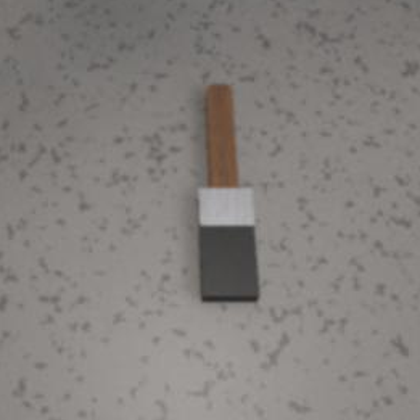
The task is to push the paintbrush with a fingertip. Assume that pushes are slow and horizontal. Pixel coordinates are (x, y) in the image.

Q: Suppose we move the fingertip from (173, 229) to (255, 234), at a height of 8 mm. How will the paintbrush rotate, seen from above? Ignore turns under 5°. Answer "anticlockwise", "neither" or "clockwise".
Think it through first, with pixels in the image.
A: In the image, it goes mostly right.
The center of mass is at (224, 197).
The push's line passes below the center of mass.
Pushing right, below the center of mass, turns it counterclockwise.
Answer: anticlockwise
